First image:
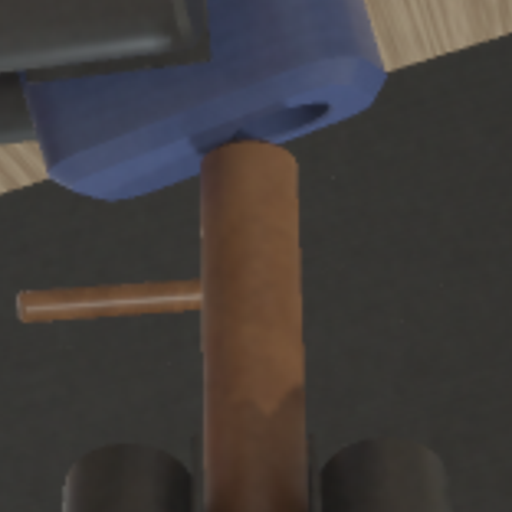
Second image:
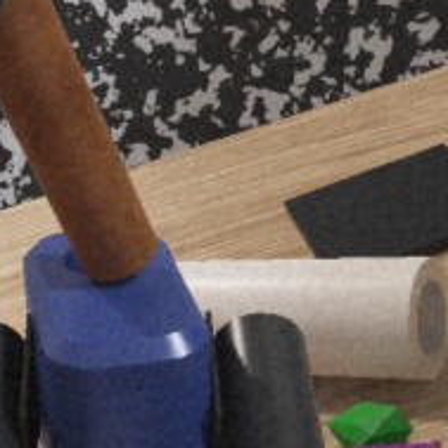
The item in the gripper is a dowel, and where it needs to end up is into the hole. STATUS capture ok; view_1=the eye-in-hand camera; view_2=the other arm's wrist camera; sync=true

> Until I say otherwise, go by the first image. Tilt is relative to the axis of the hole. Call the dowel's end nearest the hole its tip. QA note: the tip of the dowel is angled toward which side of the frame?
Right

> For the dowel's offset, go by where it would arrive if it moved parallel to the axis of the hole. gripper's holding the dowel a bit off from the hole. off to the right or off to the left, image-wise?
to the left

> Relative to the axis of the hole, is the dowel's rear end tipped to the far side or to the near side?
near side

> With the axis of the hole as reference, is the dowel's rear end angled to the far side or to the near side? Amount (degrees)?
17 degrees to the near side

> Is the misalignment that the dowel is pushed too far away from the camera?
Yes

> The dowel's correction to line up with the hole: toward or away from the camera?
Toward
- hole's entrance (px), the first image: (282, 123)
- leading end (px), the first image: (248, 156)
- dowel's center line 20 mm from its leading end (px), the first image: (252, 334)
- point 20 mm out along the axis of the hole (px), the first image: (338, 311)
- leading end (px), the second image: (122, 260)
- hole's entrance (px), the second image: (104, 255)
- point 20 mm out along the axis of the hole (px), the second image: (94, 105)
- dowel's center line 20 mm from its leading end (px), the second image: (60, 130)
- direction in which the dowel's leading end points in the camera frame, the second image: [0.37, 0.70, 0.61]
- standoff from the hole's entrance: 2 mm
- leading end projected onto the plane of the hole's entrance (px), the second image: (123, 271)
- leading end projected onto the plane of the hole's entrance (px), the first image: (243, 142)

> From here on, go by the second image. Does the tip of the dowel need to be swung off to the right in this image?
No.
